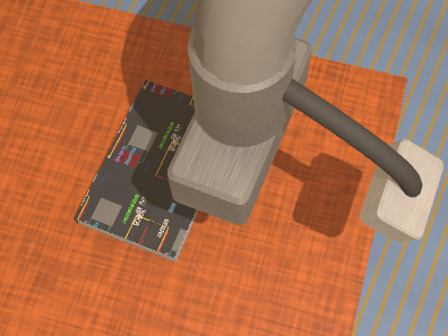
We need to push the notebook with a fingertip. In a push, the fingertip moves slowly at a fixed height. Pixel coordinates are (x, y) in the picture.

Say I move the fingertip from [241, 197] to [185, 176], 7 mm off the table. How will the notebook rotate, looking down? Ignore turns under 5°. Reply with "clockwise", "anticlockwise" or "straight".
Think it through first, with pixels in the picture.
In the picture, it goes mostly left.
The center of mass is at [159, 167].
The push's line passes through the center of mass.
Pushing left, through the center of mass, slides it with almost no turn.
Answer: straight
